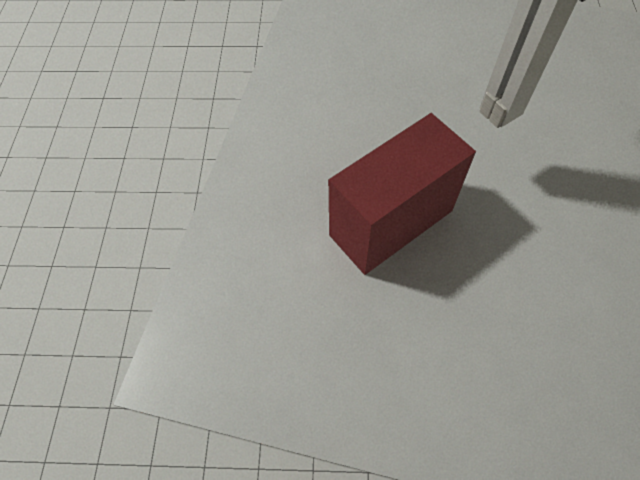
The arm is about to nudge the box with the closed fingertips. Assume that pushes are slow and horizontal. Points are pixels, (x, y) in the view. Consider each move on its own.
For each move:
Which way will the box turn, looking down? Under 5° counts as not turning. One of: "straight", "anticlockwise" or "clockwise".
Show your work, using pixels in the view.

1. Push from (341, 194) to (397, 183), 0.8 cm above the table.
Center of mass: (396, 196)
Looking along the push, its line passes 2.2 cm left of the center of mass.
Pushing on the left turns it clockwise.
Answer: clockwise

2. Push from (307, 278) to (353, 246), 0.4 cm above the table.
Center of mass: (396, 196)
The line of the push goes through the center of mass.
That leaves almost no lever to turn it.
Answer: straight

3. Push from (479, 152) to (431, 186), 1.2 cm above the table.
Center of mass: (396, 196)
The line of the push goes through the center of mass.
That leaves almost no lever to turn it.
Answer: straight

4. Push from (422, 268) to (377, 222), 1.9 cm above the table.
Center of mass: (396, 196)
Looking along the push, its line passes 1.4 cm left of the center of mass.
Pushing on the left turns it clockwise.
Answer: clockwise

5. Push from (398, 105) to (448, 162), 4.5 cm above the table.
Center of mass: (396, 196)
Looking along the push, its line passes 3.0 cm left of the center of mass.
Pushing on the left turns it clockwise.
Answer: clockwise
